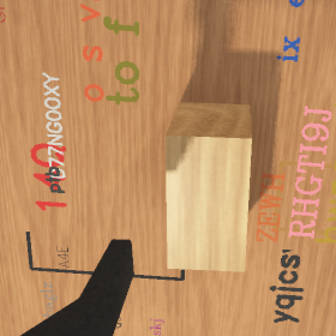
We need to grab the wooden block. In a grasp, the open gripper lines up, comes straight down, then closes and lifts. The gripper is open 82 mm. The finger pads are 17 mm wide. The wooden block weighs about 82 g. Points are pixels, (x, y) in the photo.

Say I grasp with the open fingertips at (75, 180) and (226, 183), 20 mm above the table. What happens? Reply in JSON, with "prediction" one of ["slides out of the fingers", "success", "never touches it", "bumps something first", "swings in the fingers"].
{"prediction": "bumps something first"}
